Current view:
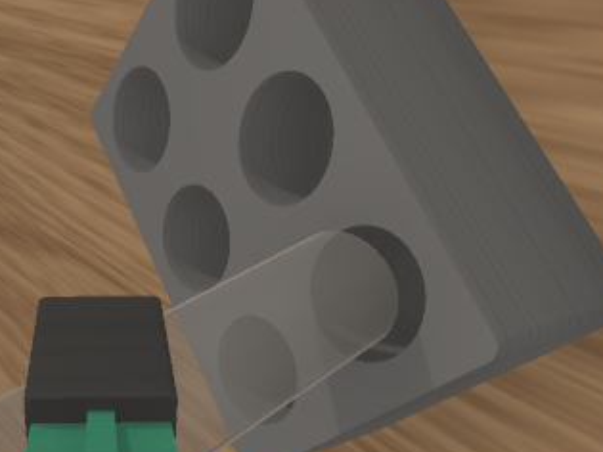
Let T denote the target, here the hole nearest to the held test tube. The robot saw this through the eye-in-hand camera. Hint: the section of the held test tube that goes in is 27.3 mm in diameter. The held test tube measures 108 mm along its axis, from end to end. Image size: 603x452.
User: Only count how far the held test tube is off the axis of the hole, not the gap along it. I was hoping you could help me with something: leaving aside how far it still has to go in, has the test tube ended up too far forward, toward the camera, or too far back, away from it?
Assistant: back
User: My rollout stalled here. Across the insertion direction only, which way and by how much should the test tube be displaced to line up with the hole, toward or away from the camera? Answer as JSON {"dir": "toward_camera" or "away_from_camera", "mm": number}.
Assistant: {"dir": "toward_camera", "mm": 2.3}
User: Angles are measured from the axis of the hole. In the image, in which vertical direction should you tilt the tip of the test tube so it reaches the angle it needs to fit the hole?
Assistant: Down
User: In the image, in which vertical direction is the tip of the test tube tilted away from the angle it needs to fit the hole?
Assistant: Up
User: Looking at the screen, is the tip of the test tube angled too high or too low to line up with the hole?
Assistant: Too high
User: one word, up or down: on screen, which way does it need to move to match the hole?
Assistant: down
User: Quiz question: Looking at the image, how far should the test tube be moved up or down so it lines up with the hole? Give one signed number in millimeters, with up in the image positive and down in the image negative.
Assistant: -2.2 mm
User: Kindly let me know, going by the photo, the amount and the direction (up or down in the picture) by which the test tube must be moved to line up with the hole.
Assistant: Down, 2.2 mm
